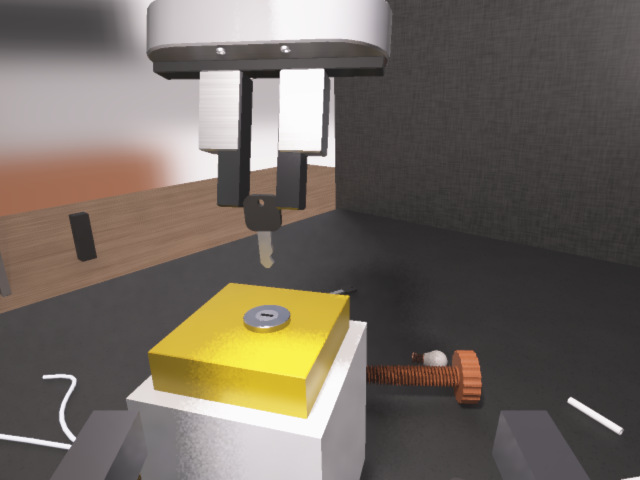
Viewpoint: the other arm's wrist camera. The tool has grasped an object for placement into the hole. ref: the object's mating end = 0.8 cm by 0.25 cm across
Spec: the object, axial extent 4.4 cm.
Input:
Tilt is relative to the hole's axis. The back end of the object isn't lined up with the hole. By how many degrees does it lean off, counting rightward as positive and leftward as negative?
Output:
-2.0°
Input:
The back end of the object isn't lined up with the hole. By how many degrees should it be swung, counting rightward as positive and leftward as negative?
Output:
+2.0°
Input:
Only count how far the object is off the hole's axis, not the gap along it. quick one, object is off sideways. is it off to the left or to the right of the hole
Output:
to the right
